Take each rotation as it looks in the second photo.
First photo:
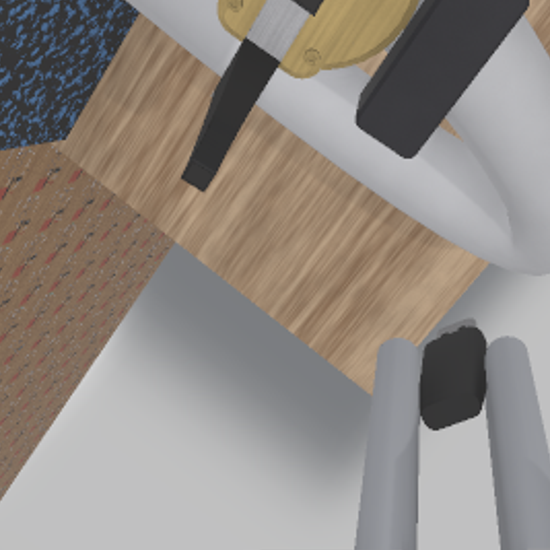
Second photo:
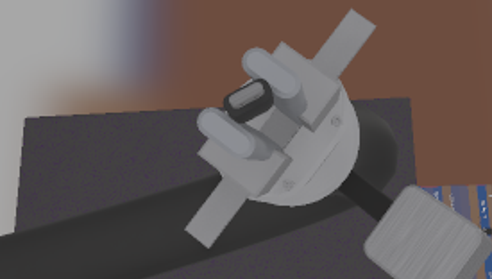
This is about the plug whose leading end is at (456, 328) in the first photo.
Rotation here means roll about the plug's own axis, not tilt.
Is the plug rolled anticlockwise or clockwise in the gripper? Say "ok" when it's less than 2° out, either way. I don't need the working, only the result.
Clockwise
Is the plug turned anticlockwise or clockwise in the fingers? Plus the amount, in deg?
24.8° clockwise
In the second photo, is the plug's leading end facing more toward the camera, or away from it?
Toward
